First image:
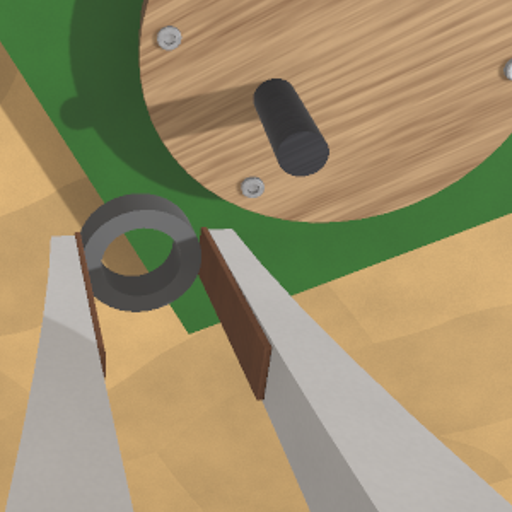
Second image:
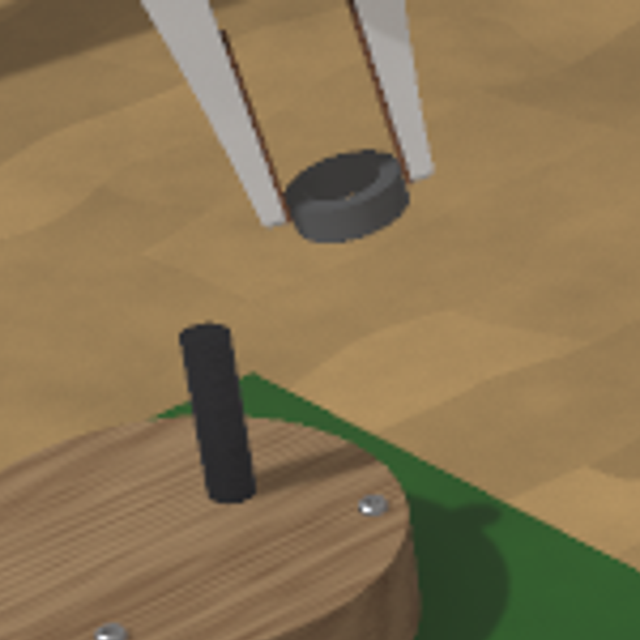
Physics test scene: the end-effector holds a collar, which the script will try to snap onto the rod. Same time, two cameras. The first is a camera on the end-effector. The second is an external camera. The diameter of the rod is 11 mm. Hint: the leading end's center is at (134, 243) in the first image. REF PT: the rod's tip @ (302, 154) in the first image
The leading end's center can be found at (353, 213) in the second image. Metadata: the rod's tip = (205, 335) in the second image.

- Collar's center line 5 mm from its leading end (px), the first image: (139, 256)
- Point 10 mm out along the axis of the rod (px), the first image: (312, 173)
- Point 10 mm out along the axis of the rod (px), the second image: (197, 291)
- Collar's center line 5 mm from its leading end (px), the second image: (345, 191)
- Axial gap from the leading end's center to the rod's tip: 15 mm
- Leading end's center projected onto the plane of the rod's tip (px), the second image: (361, 278)
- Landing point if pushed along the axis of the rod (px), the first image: (135, 211)

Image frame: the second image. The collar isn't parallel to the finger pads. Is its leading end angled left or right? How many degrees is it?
Can't tell exactly from this view: probably between 18° left and 10° right. A closer look or another angle would help.

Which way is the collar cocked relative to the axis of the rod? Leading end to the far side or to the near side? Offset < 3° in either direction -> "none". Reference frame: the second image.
none

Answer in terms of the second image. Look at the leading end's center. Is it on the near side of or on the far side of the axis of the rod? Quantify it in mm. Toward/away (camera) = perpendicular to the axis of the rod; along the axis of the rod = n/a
19 mm to the far side

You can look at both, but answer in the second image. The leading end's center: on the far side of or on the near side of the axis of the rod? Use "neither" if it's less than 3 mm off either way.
Far side

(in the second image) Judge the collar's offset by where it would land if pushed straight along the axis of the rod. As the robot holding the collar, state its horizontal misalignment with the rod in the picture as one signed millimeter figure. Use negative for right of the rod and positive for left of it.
-35 mm

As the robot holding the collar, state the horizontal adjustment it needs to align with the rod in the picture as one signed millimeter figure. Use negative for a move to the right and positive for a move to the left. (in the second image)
+35 mm

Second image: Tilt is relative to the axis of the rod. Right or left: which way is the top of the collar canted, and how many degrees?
Left, 11 degrees

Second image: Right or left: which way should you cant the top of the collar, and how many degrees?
Right, 11 degrees
